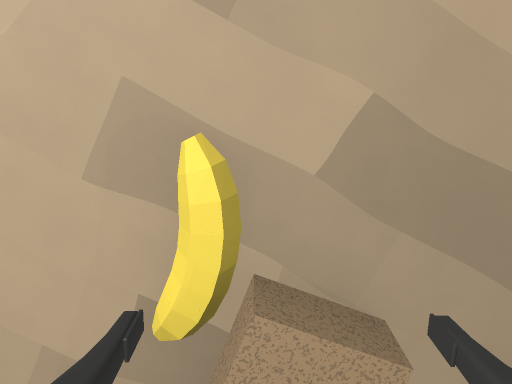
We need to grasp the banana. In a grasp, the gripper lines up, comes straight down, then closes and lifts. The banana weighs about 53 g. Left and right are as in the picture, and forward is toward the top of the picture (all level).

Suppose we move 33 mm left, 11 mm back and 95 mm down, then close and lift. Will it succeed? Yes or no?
Yes

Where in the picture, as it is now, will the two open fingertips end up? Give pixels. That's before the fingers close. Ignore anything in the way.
(130, 240) and (286, 243)

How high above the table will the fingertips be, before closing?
7 mm

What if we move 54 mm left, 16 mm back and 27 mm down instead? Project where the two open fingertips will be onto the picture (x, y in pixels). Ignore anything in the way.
(17, 319) and (244, 322)

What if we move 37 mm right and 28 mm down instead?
(267, 277) and (498, 281)

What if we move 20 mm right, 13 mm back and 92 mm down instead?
(231, 247) and (389, 250)

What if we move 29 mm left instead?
(42, 319) and (327, 323)
